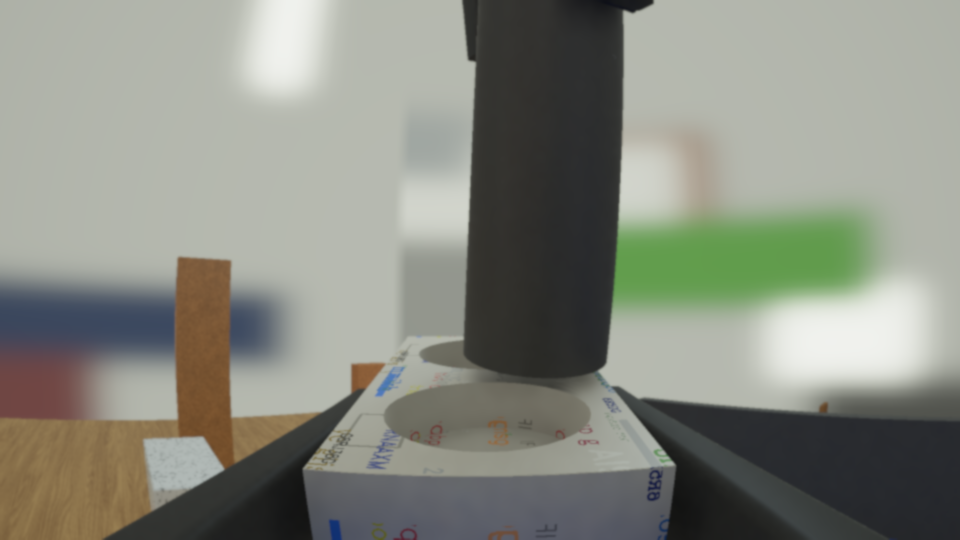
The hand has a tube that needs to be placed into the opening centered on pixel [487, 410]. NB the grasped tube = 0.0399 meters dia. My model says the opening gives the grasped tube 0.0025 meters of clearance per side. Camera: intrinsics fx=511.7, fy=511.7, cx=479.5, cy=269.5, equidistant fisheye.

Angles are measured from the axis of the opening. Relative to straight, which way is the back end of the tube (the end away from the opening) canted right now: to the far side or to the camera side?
Camera side

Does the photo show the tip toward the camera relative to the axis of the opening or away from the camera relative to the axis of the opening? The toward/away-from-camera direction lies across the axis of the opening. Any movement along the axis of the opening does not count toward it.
away

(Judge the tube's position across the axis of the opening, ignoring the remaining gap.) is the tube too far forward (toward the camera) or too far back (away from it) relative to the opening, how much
too far back, 32.5 mm
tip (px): [535, 354]
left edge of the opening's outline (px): [386, 408]
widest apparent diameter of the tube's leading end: 143 px
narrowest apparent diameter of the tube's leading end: 42 px
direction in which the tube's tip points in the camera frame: [-0.04, 0.99, 0.13]
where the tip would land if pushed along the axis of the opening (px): [535, 372]
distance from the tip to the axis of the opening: 34.5 mm
